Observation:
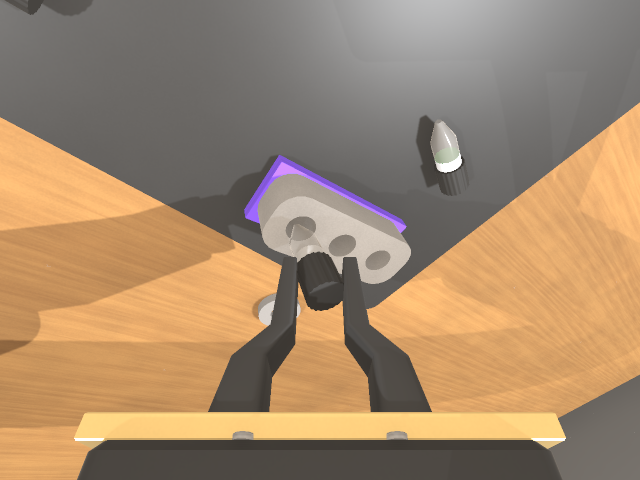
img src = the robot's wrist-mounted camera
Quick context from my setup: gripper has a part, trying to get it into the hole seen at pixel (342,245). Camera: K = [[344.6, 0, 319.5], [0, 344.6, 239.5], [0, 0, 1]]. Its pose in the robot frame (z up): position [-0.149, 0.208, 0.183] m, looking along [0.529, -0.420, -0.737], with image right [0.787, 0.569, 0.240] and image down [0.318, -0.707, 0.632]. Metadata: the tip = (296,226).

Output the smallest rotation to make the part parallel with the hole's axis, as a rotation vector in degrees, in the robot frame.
[2, -3, 0]
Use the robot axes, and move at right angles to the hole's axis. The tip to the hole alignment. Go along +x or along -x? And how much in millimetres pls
+x, 26.3 mm
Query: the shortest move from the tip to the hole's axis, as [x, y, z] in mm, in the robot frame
[26.3, -1.1, 0.0]
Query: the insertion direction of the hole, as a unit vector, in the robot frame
[0.00, 0.00, -1.00]
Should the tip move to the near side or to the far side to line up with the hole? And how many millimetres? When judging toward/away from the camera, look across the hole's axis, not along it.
Far side, 21.4 mm
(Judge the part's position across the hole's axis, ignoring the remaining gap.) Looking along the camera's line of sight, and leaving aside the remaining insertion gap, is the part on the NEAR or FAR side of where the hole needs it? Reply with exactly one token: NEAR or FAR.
NEAR
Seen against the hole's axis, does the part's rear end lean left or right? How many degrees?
Right, 4 degrees
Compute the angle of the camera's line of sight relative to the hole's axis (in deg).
45 degrees
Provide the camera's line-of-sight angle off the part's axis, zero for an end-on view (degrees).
40 degrees
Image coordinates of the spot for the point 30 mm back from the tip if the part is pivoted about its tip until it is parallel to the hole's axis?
(313,278)
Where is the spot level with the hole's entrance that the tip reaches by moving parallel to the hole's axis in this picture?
(295,224)
